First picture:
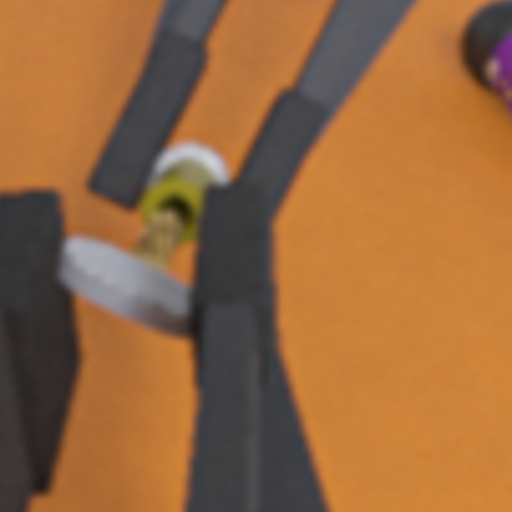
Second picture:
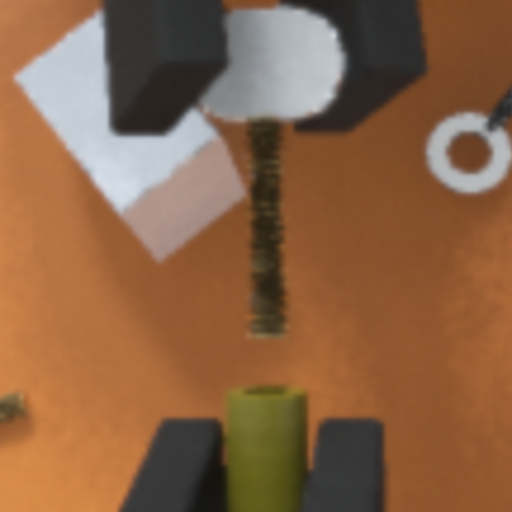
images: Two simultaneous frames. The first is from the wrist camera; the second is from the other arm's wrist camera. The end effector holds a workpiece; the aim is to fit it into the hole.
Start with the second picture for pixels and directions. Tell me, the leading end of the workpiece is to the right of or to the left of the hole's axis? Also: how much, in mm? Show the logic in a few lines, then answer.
Tip at (269, 337), hole at (266, 391)
Gap along the axis ≈ 6.4 mm
Pushed straight in, it lands at (270, 390)
Its miss has a component of 4.3 px right
Scale that way ≈ 8.4 px/mm
Offset = 4.3 / 8.4 = 0.5 mm
Final answer: 0.5 mm right
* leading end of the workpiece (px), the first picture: (164, 228)
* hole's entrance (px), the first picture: (175, 213)
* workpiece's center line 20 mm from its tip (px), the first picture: (147, 263)
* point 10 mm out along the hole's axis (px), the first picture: (167, 228)
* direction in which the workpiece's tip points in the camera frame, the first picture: [-0.01, -0.14, 0.99]
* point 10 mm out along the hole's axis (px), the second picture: (264, 308)
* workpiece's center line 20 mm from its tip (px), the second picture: (265, 169)
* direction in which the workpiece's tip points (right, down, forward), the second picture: [0.01, 0.99, 0.12]
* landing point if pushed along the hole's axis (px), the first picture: (169, 219)
